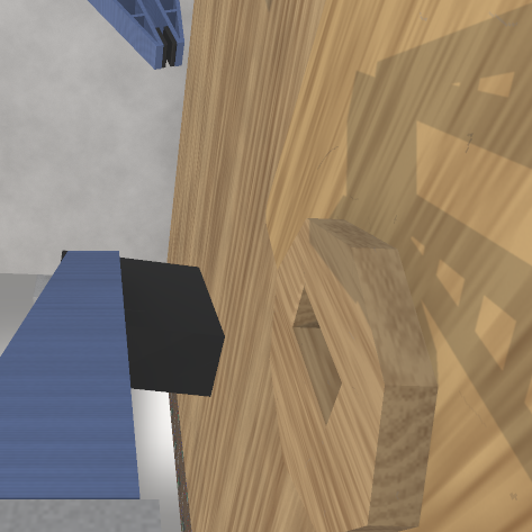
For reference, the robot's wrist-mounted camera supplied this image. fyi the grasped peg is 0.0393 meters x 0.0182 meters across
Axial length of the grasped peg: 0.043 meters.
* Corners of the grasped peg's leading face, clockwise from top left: (199, 267), (225, 336), (210, 396), (188, 317)

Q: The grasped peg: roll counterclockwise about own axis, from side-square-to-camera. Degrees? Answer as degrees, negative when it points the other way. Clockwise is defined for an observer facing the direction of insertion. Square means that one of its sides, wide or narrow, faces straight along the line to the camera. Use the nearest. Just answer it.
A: -30
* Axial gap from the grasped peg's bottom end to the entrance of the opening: 38.9 mm

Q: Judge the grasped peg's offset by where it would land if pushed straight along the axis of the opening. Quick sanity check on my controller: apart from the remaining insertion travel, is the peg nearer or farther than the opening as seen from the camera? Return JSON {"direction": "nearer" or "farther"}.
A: {"direction": "nearer"}

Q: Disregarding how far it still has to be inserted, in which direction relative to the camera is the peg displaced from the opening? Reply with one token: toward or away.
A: toward

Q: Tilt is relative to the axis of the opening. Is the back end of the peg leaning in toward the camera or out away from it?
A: toward
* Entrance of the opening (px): (312, 351)
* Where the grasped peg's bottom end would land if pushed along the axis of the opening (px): (337, 330)

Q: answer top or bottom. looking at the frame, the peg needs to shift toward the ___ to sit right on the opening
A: bottom
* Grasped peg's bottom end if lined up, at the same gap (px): (192, 347)
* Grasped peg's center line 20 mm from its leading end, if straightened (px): (135, 323)
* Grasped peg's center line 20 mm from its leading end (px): (135, 317)

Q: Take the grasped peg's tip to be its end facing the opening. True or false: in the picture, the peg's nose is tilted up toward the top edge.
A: False

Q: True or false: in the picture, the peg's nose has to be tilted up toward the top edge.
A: True

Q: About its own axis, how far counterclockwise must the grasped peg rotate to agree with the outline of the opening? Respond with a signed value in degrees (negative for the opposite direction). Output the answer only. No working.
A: -14
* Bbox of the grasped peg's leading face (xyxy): [188, 267, 225, 396]
